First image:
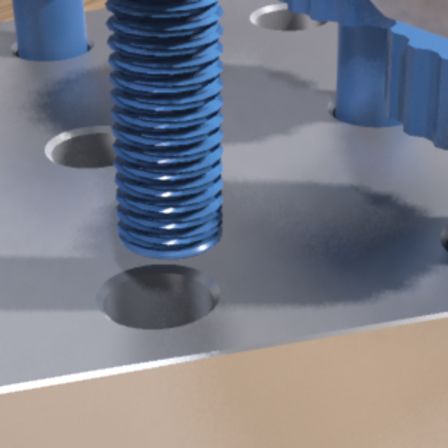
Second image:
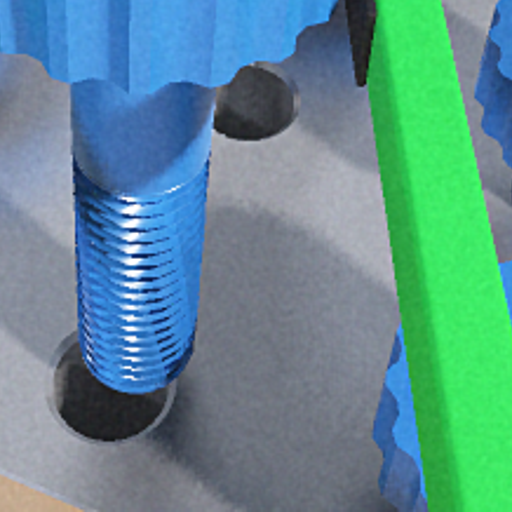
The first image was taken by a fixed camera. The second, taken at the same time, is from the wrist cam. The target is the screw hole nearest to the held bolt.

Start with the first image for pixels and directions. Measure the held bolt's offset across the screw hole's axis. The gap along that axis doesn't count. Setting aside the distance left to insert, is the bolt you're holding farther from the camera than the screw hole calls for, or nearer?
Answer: Farther
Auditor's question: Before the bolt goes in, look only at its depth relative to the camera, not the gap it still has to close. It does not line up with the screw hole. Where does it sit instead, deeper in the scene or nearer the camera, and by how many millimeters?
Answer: Deeper in the scene, 4.1 mm
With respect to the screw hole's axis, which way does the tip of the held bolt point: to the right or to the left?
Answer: left
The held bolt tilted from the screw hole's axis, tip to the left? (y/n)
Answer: yes
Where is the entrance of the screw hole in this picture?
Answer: [157, 295]
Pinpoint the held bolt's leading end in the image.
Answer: [170, 236]
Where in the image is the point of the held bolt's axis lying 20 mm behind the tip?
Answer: [167, 135]
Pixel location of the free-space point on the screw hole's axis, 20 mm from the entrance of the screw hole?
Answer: [151, 200]
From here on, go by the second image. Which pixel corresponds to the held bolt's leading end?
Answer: [136, 341]
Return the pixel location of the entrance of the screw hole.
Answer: [110, 379]
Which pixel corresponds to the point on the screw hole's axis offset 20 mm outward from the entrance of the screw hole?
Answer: [106, 321]
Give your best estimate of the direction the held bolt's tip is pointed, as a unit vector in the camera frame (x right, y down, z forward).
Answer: [-0.04, 0.73, 0.68]
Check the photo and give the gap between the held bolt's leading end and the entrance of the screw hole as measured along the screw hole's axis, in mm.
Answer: 10.3
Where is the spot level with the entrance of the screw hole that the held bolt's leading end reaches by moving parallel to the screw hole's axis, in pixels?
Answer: [138, 370]
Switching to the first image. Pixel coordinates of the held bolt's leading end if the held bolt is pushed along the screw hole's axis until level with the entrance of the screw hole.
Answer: [173, 283]
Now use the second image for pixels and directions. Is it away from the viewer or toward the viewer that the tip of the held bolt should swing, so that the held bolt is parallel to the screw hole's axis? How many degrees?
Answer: 0°
